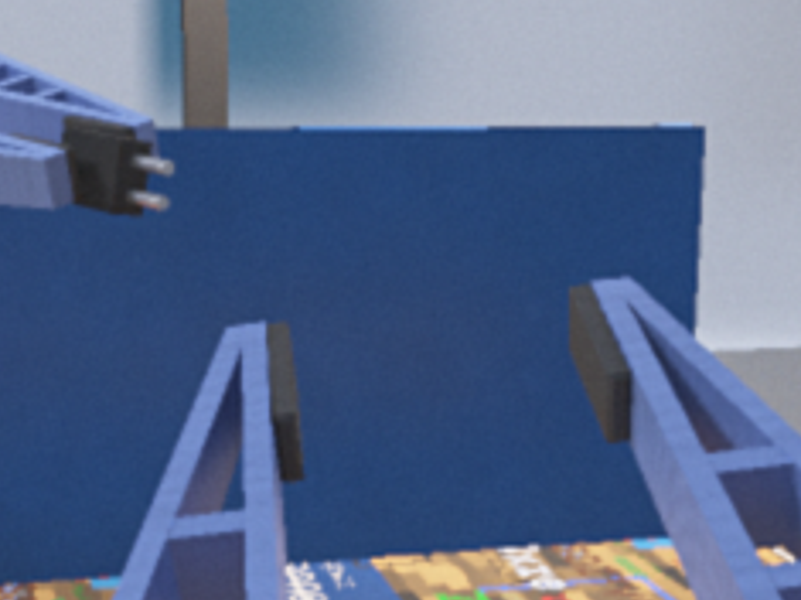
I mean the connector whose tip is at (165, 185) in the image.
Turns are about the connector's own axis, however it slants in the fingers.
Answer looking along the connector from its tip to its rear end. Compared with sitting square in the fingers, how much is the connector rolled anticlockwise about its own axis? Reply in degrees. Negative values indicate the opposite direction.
-22

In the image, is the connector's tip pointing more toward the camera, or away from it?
Toward
